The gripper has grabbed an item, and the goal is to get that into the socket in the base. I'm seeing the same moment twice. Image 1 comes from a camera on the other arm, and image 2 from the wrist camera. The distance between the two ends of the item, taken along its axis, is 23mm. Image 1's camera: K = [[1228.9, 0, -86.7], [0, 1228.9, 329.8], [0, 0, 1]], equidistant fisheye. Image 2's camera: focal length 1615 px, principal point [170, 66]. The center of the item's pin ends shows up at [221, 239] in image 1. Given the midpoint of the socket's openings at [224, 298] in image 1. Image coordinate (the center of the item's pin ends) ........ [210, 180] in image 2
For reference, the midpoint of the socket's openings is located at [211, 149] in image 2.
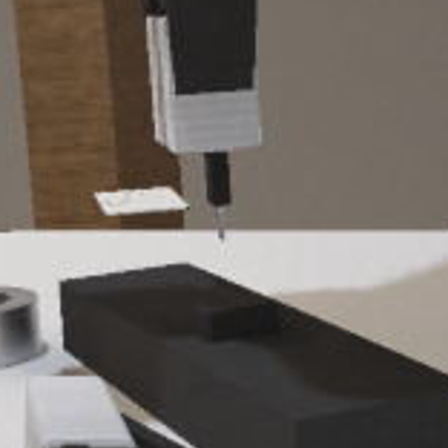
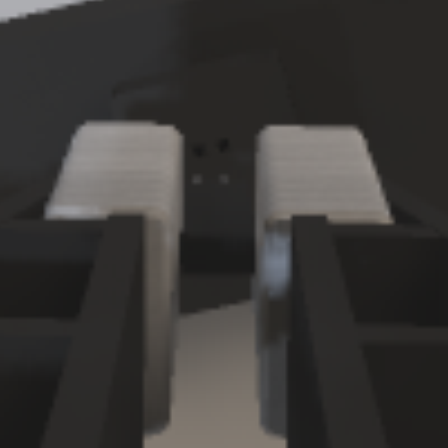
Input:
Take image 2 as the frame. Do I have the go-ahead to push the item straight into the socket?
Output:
Not yet. Roll the item 14 deg anticlockwise, as seen from its back end. Then slide it straight in.
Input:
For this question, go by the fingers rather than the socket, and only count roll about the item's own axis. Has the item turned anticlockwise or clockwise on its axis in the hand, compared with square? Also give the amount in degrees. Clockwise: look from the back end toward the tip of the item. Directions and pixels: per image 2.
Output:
Hard to tell from this view: somewhere between 9 deg clockwise and 25 deg anticlockwise. I'd look again from closer, or from another side.
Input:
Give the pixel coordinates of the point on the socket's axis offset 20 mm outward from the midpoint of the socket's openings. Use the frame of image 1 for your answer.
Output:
[218, 196]
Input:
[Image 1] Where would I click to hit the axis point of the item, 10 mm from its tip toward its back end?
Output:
[218, 187]
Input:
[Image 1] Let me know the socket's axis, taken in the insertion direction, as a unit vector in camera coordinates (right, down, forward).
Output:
[0.10, 0.96, 0.24]
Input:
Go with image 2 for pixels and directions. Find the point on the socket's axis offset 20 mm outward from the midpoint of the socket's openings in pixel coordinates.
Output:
[212, 204]
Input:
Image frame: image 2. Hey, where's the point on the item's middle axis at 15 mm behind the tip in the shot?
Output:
[215, 227]
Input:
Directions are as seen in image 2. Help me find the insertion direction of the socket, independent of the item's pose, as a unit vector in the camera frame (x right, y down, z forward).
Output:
[0.02, -0.20, 0.98]
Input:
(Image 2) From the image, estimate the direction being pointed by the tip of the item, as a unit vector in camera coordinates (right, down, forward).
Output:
[0.00, -0.20, 0.98]
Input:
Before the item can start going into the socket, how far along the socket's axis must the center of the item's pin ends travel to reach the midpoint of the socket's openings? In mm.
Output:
11.6 mm
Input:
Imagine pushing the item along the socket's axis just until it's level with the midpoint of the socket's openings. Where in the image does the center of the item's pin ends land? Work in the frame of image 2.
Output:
[210, 149]
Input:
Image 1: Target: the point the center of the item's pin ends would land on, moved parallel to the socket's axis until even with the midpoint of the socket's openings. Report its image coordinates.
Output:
[224, 298]
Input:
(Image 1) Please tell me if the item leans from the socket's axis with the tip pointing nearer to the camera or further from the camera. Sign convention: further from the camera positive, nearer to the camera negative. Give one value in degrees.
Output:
-1
